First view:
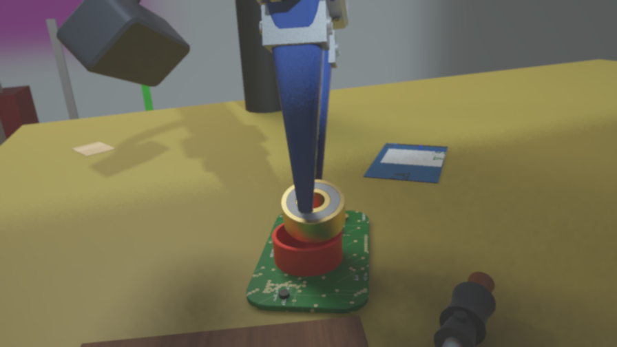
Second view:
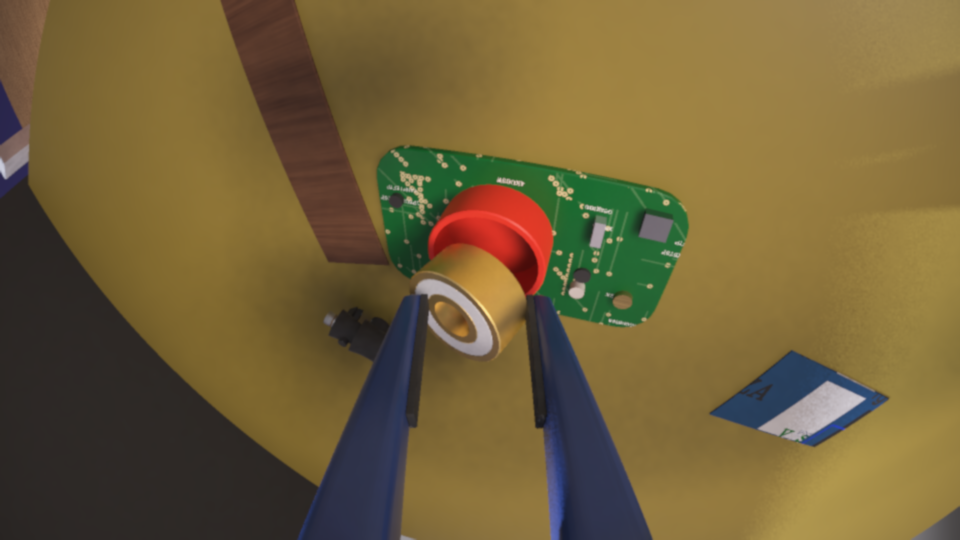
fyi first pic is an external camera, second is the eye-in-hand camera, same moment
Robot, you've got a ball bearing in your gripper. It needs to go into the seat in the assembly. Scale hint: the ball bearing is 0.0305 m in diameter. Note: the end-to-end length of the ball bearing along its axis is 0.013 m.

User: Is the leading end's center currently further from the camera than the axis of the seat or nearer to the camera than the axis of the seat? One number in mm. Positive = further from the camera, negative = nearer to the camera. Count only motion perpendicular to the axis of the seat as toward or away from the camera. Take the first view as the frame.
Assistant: 0.5
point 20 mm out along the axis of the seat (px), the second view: (462, 314)
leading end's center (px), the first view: (314, 219)
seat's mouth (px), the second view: (484, 262)

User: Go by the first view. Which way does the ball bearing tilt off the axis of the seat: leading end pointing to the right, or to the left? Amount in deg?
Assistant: right, 1°
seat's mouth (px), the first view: (306, 232)
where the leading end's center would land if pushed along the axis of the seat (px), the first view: (315, 231)
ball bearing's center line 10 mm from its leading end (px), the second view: (458, 312)

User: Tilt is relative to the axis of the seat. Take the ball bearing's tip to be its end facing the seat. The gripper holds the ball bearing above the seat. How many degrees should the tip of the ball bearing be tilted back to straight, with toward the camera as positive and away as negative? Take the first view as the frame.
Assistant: +19°

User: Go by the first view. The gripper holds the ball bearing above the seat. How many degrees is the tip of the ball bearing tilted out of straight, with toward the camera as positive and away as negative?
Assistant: -19°
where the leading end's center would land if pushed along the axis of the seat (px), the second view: (487, 273)
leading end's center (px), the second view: (480, 290)
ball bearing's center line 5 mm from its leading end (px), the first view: (313, 212)
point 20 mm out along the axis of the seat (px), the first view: (304, 195)

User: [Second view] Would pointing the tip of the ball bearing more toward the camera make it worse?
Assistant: Yes

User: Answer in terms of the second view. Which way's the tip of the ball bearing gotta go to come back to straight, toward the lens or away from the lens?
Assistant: Away
